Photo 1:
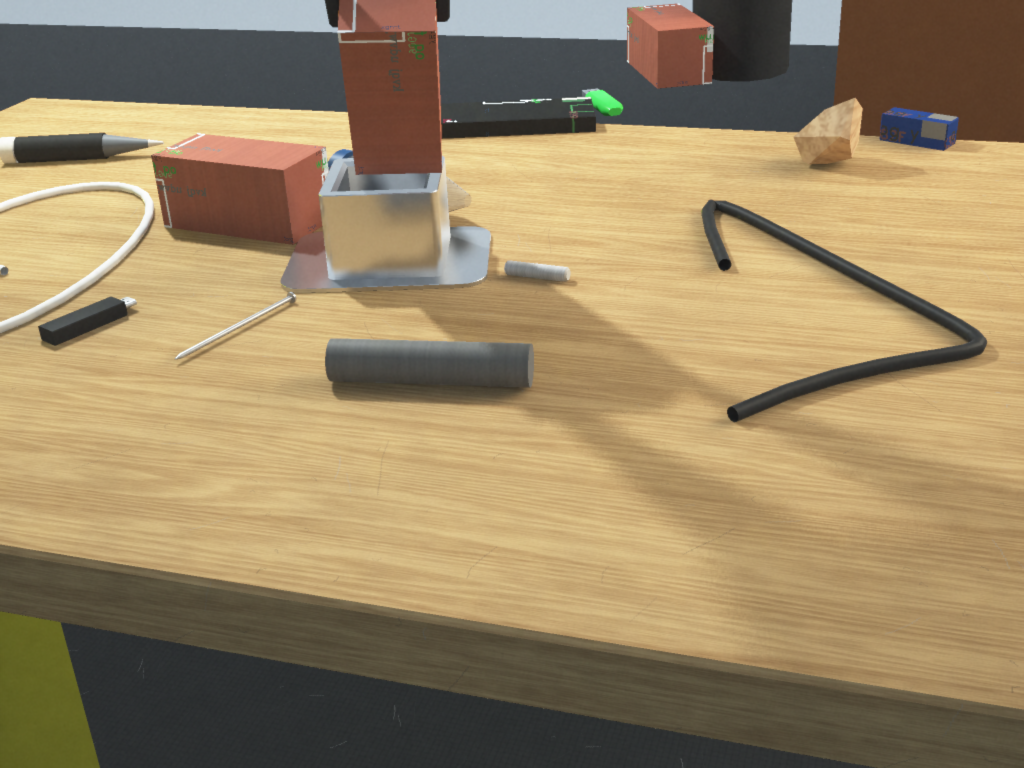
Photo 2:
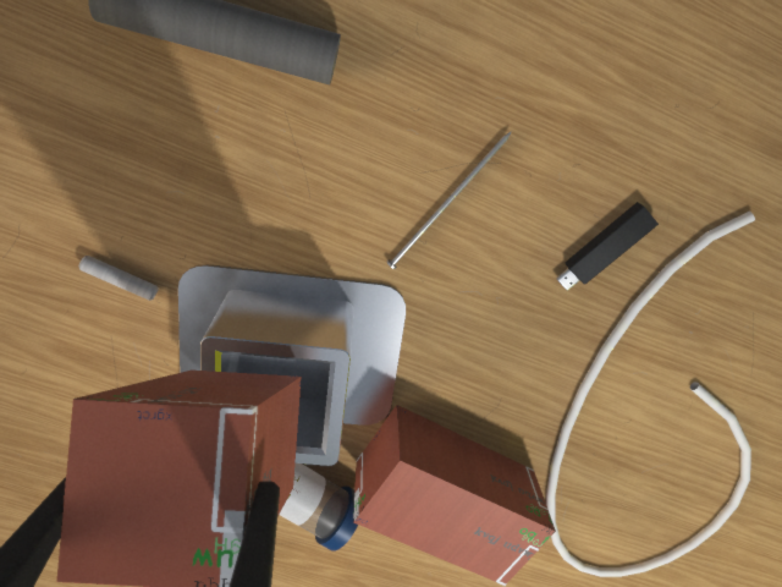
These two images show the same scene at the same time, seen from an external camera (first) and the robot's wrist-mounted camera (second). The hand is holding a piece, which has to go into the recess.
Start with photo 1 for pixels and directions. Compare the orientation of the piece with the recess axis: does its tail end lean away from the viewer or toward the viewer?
toward
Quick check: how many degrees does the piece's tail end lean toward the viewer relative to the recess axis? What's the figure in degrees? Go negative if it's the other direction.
28
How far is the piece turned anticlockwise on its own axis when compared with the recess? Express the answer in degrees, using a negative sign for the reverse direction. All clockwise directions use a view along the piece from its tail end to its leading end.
3
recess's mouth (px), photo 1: [383, 174]
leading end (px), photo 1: [399, 143]
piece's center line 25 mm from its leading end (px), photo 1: [395, 104]
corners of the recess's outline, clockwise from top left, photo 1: [347, 162], [429, 159], [422, 187], [335, 190]
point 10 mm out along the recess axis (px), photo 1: [381, 154]
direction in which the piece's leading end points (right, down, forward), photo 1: [-0.02, 0.56, 0.83]
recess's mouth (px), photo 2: [273, 405]
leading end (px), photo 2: [242, 428]
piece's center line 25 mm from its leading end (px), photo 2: [224, 442]
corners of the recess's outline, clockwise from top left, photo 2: [220, 355], [330, 365], [321, 451], [219, 442]
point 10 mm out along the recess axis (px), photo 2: [268, 420]
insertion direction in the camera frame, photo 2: [-0.03, -0.42, 0.91]
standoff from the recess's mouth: 15.2 mm
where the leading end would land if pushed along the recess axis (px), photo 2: [250, 404]
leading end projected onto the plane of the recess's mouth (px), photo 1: [401, 173]
